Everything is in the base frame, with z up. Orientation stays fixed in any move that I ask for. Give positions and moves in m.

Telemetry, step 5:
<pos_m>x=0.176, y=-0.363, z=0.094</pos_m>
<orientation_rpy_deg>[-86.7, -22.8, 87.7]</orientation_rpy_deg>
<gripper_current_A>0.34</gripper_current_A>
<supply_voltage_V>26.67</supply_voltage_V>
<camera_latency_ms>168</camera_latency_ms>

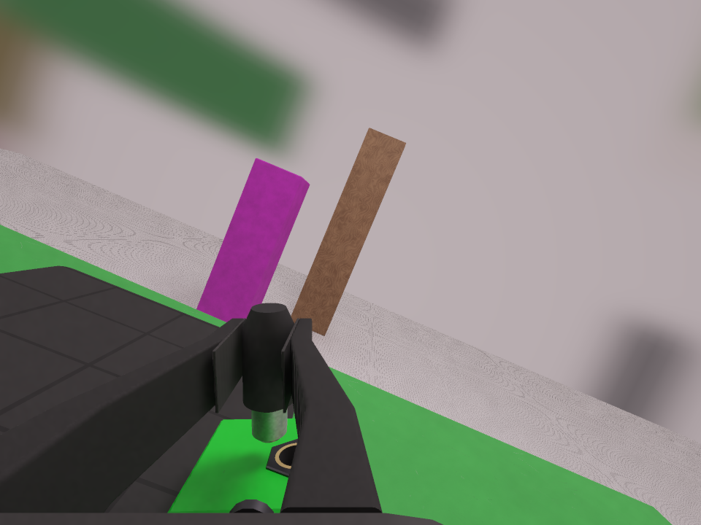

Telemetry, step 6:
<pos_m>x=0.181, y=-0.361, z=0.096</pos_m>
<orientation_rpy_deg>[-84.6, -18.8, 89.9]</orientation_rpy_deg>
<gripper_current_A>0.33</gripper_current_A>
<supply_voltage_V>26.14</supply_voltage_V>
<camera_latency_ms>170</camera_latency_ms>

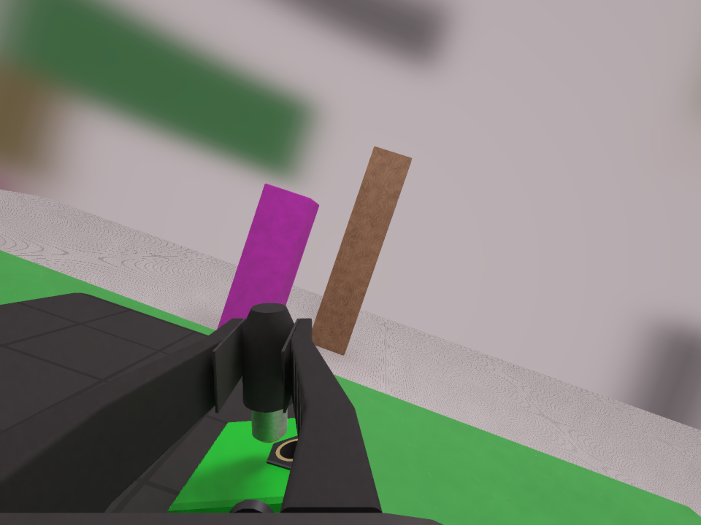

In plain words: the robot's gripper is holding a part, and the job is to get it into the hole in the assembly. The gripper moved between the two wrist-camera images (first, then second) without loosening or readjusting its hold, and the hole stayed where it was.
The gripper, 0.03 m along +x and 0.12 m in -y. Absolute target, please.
x=0.211, y=-0.481, z=0.096

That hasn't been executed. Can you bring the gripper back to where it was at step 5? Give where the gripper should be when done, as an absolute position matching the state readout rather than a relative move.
x=0.176, y=-0.363, z=0.094
